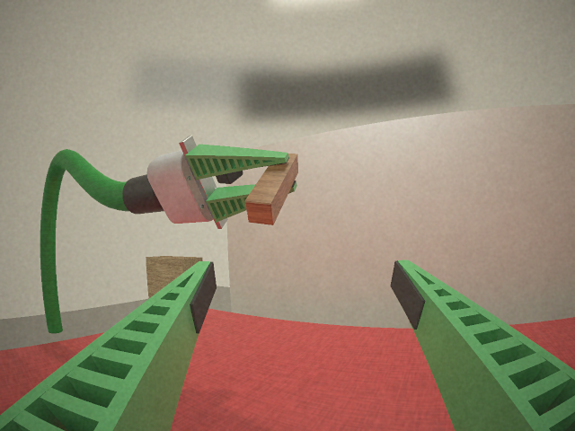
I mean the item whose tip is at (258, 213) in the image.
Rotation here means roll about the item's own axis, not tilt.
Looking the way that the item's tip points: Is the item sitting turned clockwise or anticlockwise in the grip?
anticlockwise
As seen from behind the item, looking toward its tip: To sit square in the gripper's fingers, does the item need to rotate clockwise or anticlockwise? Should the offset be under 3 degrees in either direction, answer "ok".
clockwise
